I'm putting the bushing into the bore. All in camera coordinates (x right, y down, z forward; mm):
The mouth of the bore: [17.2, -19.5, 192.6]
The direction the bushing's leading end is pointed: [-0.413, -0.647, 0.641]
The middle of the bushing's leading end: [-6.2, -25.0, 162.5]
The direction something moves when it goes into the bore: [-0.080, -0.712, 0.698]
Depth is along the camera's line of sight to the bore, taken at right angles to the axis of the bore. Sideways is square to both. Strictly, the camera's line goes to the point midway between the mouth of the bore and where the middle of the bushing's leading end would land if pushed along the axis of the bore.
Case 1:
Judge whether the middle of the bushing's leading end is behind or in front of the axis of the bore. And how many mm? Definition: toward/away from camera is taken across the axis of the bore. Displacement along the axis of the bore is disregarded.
in front, 28.7 mm
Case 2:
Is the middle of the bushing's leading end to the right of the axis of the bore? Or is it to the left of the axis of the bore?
left
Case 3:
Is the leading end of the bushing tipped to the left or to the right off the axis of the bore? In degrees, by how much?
left, 20°
